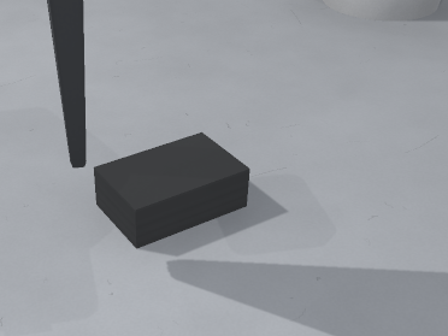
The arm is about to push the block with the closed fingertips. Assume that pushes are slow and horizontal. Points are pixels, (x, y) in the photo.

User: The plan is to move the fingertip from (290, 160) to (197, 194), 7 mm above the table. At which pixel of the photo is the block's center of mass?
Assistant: (171, 187)

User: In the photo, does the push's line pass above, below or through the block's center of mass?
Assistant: Below it

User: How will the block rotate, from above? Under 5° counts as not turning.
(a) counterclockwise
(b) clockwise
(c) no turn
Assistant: b
